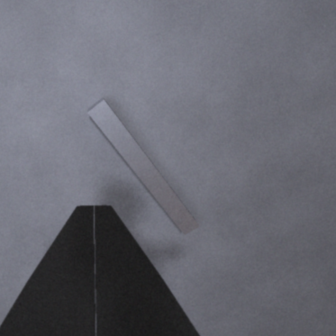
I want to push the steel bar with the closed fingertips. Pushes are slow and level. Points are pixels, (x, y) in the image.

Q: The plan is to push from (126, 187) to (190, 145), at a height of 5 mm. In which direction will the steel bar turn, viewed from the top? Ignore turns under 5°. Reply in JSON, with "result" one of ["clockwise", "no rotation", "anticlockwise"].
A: {"result": "anticlockwise"}
